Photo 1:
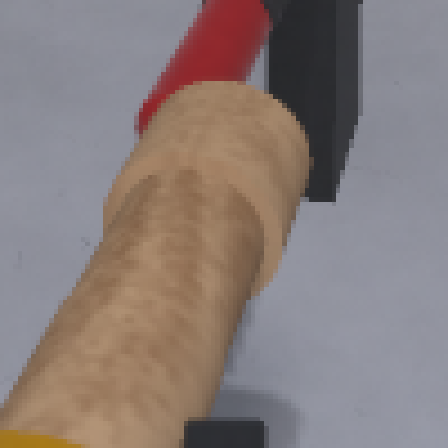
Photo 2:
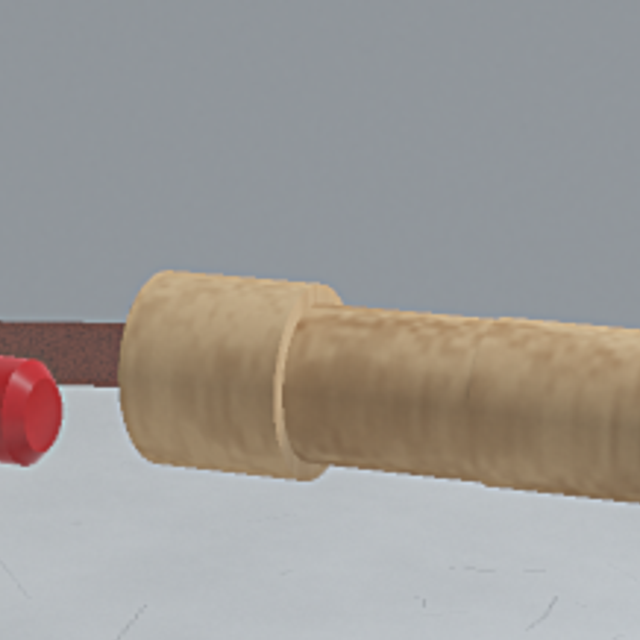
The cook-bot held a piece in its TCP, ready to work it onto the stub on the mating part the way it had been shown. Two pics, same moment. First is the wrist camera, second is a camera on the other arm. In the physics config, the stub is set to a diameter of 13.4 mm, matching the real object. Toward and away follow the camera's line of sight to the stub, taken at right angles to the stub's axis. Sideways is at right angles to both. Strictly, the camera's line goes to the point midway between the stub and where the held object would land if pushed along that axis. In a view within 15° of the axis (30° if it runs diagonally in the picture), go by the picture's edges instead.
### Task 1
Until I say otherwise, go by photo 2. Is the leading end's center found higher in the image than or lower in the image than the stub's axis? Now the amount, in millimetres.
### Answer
7.8 mm higher
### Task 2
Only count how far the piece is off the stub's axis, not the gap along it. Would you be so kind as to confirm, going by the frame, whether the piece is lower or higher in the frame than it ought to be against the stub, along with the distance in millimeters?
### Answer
Higher, 7.8 mm
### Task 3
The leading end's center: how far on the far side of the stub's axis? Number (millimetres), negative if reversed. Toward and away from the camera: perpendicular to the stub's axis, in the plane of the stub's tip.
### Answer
9.9
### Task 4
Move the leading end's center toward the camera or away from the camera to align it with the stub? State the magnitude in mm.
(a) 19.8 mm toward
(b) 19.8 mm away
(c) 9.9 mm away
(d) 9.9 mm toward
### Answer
d
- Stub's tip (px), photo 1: [172, 137]
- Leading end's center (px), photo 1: [228, 154]
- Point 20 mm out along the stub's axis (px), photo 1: [135, 207]
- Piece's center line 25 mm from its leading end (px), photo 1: [184, 249]
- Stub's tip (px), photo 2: [43, 415]
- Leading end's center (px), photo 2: [163, 368]
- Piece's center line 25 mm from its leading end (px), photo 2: [342, 386]
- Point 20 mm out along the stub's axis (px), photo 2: [186, 434]
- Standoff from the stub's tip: 10.9 mm
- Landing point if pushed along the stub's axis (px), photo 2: [88, 358]
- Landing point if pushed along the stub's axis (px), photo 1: [245, 117]
